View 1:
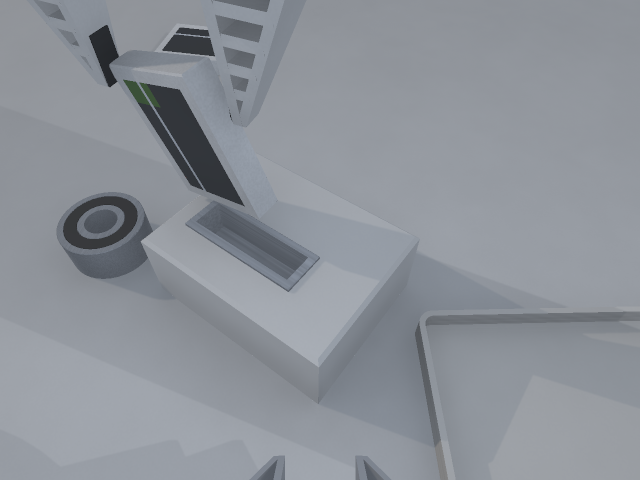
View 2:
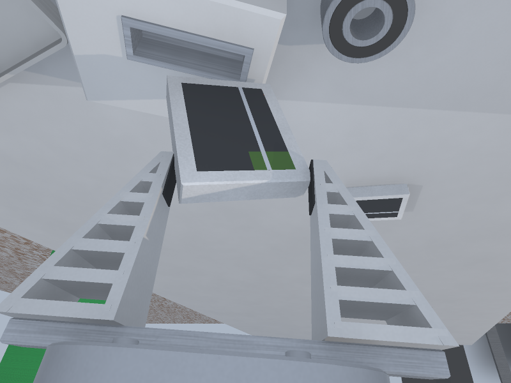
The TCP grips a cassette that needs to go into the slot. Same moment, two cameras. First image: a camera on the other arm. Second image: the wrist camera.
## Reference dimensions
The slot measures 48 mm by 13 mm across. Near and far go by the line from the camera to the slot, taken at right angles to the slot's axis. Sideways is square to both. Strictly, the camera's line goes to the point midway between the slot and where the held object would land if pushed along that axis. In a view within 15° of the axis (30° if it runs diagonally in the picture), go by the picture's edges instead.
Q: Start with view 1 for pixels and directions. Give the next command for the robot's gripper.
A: Tilt the cassette's tail end 16 degrees right and 9 degrees towards the camera, pivoting on its leading end. Roll it 2 degrees counterclockwise, as seen from its tail end. Move the cassette 4.5 mm right and 16.7 mm towards the camera. Then guide it straight in.
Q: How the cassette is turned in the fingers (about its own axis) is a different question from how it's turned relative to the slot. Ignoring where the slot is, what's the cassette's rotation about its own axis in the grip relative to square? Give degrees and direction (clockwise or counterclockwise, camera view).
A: 14° clockwise
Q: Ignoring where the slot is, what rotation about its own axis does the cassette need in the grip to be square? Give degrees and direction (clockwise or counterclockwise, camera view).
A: 14° counterclockwise
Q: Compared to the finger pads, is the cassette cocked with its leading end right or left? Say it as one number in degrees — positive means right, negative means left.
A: 18
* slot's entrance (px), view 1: (250, 238)
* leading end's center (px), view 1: (231, 195)
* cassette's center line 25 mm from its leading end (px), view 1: (202, 145)
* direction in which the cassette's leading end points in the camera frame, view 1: [0.29, 0.66, 0.69]
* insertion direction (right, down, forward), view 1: [-0.01, 0.63, 0.78]
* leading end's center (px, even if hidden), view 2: (219, 89)
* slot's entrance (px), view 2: (188, 55)
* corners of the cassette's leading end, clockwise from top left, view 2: (168, 75), (268, 84), (262, 101), (167, 95)
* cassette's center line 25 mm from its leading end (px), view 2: (230, 127)
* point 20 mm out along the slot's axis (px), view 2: (178, 84)
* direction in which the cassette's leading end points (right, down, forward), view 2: [-0.24, -0.78, 0.57]
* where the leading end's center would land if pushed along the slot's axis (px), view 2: (221, 77)
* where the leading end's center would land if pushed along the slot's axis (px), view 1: (233, 210)
